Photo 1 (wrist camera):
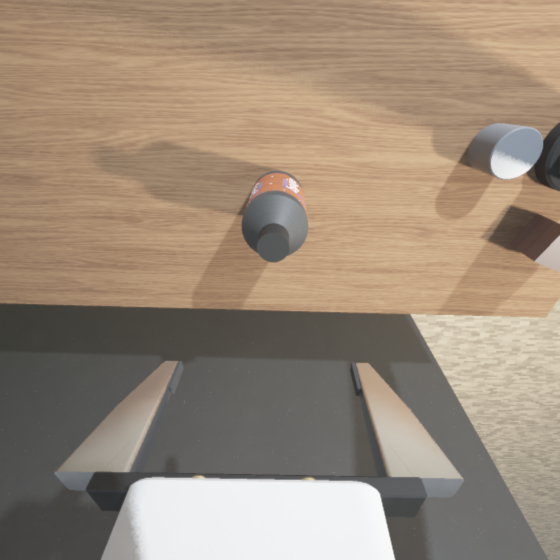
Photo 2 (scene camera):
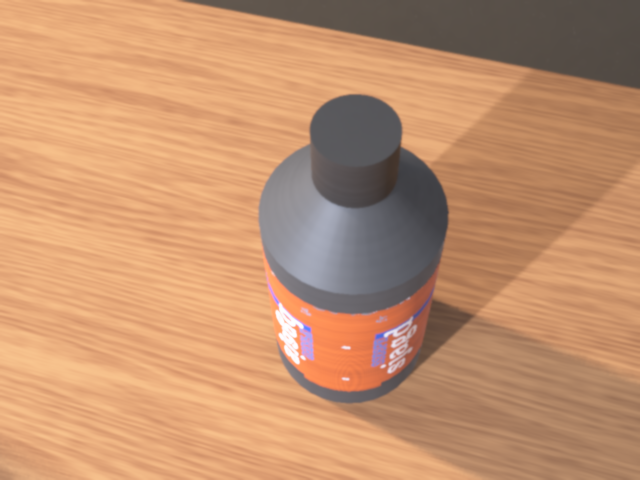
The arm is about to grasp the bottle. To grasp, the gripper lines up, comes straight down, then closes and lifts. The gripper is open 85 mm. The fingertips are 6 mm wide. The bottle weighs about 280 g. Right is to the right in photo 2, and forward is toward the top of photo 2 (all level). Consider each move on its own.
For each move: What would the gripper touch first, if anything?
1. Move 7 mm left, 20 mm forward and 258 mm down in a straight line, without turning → The bottle
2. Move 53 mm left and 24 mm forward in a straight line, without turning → Nothing
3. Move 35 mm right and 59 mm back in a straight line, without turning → Nothing
